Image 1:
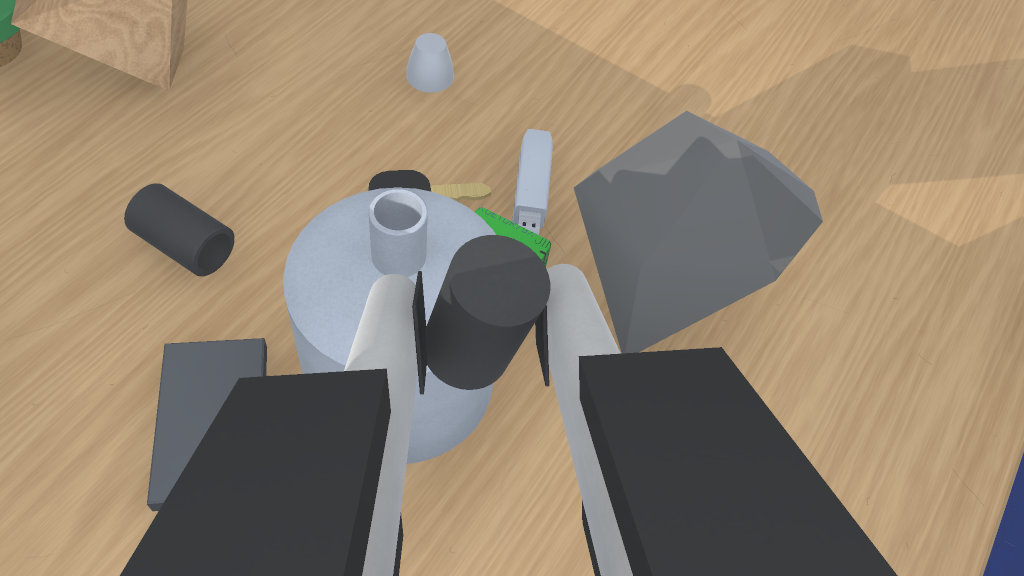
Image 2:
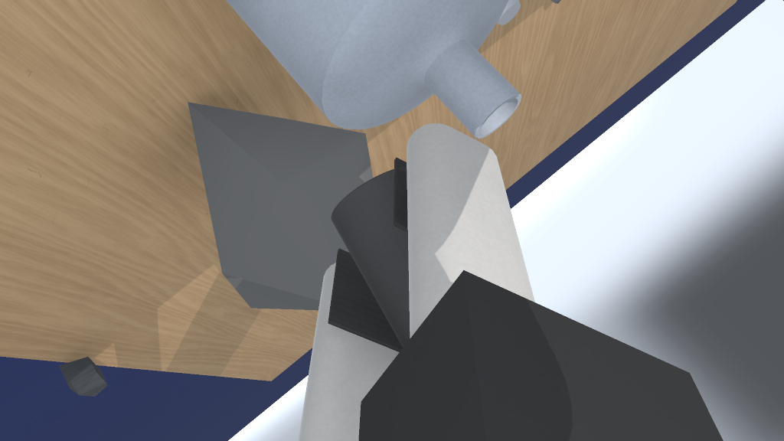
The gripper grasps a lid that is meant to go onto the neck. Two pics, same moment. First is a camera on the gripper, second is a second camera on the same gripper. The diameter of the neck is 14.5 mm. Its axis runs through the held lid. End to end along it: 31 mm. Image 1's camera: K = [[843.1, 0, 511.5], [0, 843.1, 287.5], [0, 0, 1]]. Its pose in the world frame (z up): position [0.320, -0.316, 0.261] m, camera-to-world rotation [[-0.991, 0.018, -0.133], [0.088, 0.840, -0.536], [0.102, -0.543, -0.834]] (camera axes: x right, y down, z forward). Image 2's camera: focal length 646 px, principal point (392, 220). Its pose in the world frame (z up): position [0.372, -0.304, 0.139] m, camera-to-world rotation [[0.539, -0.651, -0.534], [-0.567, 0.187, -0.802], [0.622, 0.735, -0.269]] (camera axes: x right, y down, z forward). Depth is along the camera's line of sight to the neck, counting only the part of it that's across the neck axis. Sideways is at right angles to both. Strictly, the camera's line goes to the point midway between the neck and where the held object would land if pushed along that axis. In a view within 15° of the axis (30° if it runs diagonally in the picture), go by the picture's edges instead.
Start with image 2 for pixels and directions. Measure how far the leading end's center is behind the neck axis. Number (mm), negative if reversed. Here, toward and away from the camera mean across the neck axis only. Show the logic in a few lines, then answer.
Image 2: leading end at (374, 194), neck at (498, 117)
Image 1: leading end at (466, 348), neck at (398, 211)
Let g be the gap along the axis, d the offset away from image 2's camera, and s the offset to the right in image 2
s ≈ -30.7 mm
In image 2 it looks -5.9 mm out along the axis: 0.96 g + 0.27 d + 0.03 s = -5.9
In image 1 it looks -30.1 mm out along the axis: 0.62 g + 0.71 d + 0.34 s = -30.1
Solving: g = 3.4 mm, d = -30.7 mm
=> -30.7

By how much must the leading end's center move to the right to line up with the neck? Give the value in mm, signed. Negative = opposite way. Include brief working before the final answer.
Leading end at (374, 194), neck at (498, 117)
Gap along the axis ≈ 3.4 mm
Pushed straight on, it lands at (364, 182)
Its miss has a component of 142.3 px to the left
Scale that way ≈ 4.64 px/mm
Offset = 142.3 / 4.64 = 30.7 mm
=> 30.7

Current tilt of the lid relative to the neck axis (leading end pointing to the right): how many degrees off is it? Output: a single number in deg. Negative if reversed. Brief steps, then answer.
Leading end at (374, 194)
10 mm back along its center line: (399, 237)
If it were straight, that would be at (406, 232)
The difference has a component of 8.5 px to the left
At about 5.16 px/mm, that's 8.5 / 5.16 = 1.6 mm
Its back end leans asin(1.6 / 10) = 9° that way, so its leading end points to the right
=> 9
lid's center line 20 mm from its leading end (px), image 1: (486, 307)
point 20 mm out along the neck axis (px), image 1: (397, 156)
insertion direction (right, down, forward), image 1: [-0.10, 0.54, 0.83]
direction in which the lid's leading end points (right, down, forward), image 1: [-0.25, 0.47, 0.84]
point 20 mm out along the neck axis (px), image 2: (557, 177)
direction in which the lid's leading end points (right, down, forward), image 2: [-0.49, -0.83, 0.25]
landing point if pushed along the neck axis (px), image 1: (465, 356)
